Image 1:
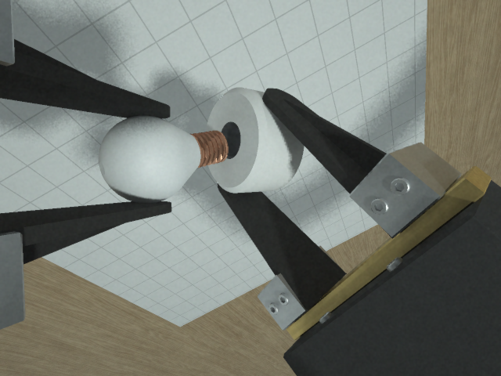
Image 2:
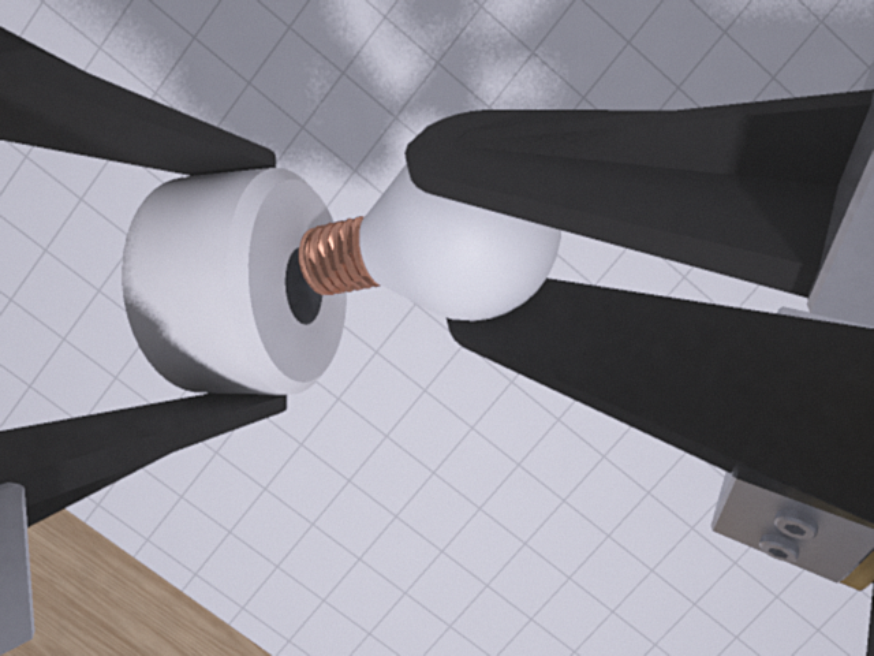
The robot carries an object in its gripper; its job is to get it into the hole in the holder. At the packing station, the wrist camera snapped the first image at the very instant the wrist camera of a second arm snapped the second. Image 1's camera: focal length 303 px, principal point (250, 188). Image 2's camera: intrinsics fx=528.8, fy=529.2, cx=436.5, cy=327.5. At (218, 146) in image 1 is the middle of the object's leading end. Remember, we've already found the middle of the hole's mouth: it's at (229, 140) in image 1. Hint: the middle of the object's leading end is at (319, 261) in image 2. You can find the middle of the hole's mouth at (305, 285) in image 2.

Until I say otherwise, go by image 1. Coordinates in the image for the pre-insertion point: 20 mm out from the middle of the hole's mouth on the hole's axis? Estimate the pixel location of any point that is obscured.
(185, 137)
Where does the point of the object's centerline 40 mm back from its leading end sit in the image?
(124, 164)
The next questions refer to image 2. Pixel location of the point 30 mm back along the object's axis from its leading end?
(458, 233)
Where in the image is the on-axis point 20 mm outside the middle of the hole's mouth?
(402, 282)
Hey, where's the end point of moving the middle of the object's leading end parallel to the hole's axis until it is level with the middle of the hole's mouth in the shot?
(308, 262)
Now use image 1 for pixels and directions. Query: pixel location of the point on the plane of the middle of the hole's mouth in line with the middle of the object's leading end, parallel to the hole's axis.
(224, 146)
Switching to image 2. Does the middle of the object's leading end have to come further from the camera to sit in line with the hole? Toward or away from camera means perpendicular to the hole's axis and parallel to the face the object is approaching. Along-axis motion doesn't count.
no
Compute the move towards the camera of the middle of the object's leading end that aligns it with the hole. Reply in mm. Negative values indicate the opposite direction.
1.8
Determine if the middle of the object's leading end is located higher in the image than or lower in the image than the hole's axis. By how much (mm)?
higher, 4.6 mm
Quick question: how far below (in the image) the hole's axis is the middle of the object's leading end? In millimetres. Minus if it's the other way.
-4.6
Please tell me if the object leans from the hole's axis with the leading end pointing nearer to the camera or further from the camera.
further
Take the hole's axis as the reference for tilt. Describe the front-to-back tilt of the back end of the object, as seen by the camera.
Leaning toward the camera
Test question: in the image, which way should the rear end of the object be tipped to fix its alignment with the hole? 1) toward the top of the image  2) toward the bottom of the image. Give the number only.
2
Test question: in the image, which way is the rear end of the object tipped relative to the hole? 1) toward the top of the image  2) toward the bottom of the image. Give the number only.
1
